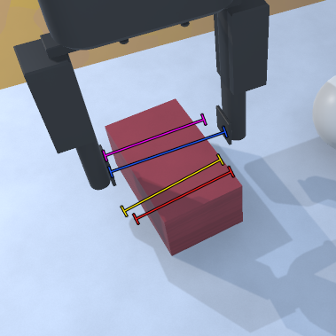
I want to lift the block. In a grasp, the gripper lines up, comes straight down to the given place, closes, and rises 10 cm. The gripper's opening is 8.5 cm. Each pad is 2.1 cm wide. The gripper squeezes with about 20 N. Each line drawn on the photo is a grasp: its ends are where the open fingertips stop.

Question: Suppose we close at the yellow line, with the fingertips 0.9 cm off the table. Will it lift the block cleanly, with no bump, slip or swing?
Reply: Yes.
